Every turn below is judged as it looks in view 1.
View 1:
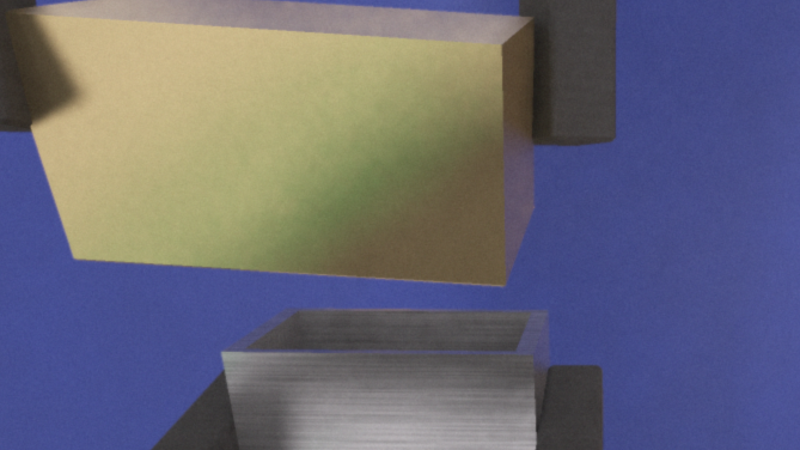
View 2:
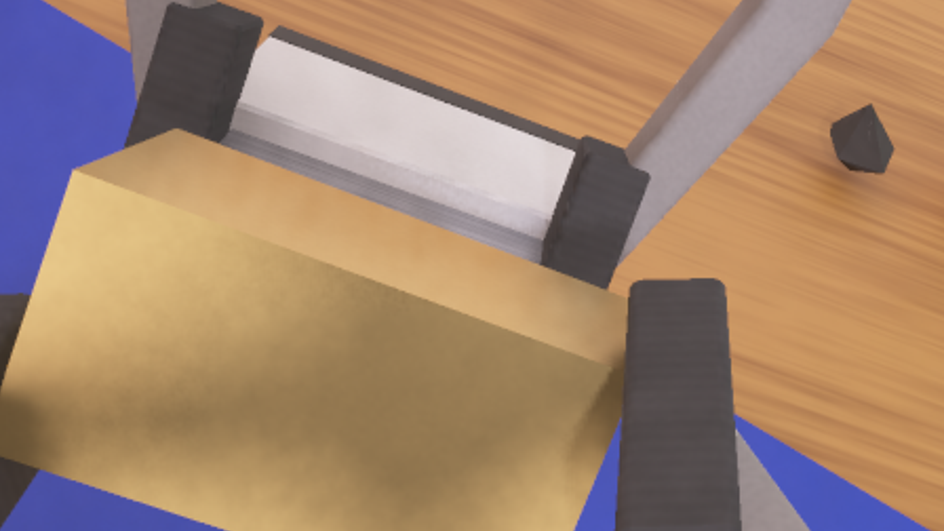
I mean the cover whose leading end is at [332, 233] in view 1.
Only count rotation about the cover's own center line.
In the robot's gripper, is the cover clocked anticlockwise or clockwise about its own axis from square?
clockwise
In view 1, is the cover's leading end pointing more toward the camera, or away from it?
away
